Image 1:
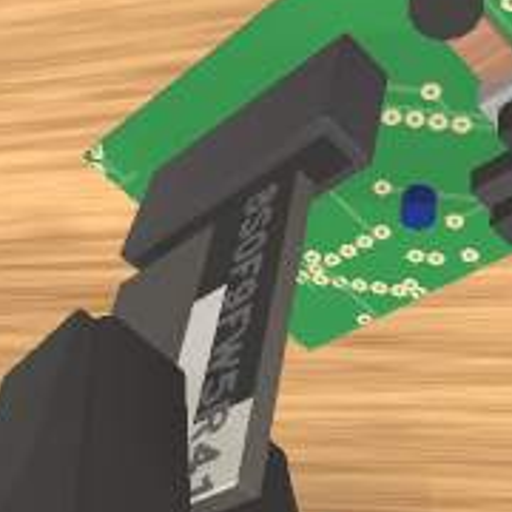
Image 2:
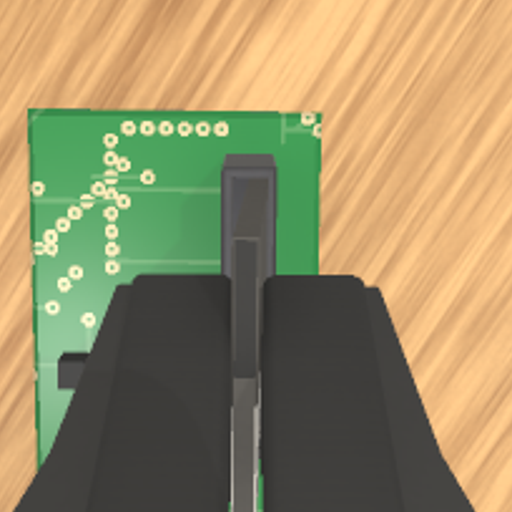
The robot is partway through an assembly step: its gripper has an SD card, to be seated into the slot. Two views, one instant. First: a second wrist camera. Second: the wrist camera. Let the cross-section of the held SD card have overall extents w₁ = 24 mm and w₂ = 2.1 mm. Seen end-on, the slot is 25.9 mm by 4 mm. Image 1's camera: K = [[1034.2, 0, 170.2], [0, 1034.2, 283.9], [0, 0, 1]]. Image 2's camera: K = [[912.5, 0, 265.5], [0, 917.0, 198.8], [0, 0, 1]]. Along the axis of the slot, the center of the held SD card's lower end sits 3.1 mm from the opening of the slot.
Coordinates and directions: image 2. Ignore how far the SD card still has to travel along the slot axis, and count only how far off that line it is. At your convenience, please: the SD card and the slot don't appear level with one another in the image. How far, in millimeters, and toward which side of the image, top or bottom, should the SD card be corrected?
Toward the bottom, 1.3 mm
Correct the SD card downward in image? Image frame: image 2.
Yes
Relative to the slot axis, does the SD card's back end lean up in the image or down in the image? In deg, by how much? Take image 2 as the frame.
Down, 1 deg
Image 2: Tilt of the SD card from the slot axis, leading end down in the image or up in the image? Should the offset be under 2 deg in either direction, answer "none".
none
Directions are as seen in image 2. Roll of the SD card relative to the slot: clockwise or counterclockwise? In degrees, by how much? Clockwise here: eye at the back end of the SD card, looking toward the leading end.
0 deg
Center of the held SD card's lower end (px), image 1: [210, 235]
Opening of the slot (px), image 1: [235, 215]
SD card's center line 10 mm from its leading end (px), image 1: [189, 314]
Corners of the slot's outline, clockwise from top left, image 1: [133, 259], [324, 133], [354, 163], [161, 282]
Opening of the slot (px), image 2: [248, 287]
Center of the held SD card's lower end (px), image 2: [257, 282]
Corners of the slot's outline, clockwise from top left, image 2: [232, 177], [266, 177], [263, 393], [230, 392]
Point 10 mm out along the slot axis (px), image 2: [247, 310]
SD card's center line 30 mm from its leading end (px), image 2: [245, 377]
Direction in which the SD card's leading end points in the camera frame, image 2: [0.02, -0.17, 0.99]
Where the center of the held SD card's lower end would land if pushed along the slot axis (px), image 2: [257, 276]
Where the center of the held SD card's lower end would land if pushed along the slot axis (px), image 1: [217, 214]
